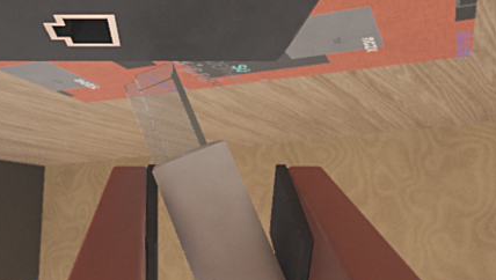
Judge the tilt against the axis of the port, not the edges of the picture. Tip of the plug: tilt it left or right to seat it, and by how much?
Right by 21°
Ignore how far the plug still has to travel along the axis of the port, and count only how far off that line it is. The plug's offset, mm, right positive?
11.1 mm
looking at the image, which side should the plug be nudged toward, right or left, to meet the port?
left
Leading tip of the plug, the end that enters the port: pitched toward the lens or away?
Away
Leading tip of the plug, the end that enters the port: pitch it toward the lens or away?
Toward the lens
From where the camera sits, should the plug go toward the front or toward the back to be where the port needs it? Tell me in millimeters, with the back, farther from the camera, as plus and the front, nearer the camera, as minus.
-7.1 mm
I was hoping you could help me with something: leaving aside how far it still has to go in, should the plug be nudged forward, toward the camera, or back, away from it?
forward
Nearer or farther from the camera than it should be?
farther
